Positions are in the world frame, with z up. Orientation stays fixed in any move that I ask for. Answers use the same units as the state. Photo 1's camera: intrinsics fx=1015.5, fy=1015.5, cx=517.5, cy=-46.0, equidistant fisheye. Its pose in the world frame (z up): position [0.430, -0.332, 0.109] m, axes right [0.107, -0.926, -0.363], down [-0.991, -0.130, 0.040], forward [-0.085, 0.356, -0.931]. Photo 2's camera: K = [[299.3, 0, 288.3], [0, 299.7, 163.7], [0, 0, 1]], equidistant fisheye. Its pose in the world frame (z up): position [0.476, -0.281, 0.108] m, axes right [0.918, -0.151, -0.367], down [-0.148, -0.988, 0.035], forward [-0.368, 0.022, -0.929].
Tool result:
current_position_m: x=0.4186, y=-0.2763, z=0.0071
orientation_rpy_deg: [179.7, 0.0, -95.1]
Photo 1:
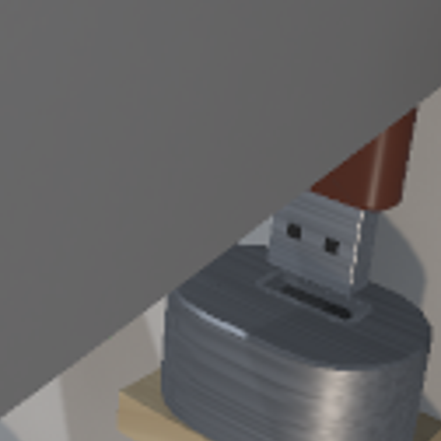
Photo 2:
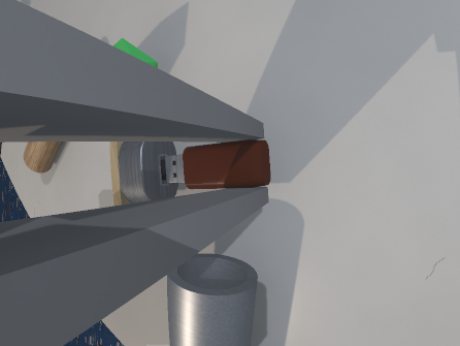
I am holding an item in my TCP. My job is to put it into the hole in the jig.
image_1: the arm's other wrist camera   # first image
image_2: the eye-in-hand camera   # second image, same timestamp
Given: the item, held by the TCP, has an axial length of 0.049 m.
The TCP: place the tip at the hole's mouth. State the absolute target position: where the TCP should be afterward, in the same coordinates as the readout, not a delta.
x=0.4157, y=-0.2760, z=0.0071
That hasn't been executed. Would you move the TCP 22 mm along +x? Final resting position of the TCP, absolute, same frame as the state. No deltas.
x=0.4406, y=-0.2763, z=0.0071
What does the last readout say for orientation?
[179.7, 0.0, -95.1]
